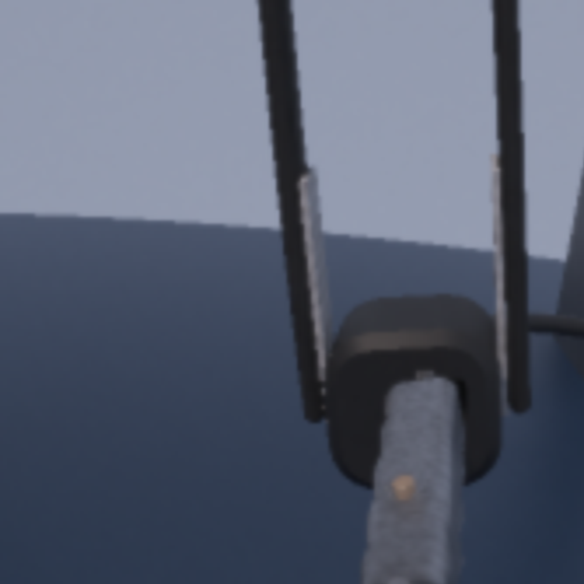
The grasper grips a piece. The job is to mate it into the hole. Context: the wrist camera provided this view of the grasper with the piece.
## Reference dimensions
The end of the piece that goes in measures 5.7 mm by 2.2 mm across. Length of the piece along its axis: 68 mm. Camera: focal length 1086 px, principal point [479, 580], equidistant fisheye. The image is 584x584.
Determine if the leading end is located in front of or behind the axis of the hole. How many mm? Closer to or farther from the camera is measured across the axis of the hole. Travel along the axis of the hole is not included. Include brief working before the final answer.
Leading end at [428, 389], hole at [457, 401]
Gap along the axis ≈ 2.9 mm
Pushed straight in, it lands at [429, 382]
Its miss has a component of 17.2 px toward the viewer
Scale that way ≈ 7.17 px/mm
Offset = 17.2 / 7.17 = 2.4 mm
Answer: 2.4 mm in front

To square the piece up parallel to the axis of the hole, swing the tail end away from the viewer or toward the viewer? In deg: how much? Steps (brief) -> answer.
Leading end at [428, 389]
30 mm back along its center line: [417, 518]
If it were straight, that would be at [417, 492]
The difference has a component of 27.0 px away from the viewer
At about 8.68 px/mm, that's 27.0 / 8.68 = 3.1 mm
Its tail end leans asin(3.1 / 30) = 6° that way, so its leading end points toward the viewer
Answer: 6° toward
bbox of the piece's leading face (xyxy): [415, 368, 441, 410]
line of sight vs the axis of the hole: 21°
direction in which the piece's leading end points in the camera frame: [0.00, -0.59, 0.80]
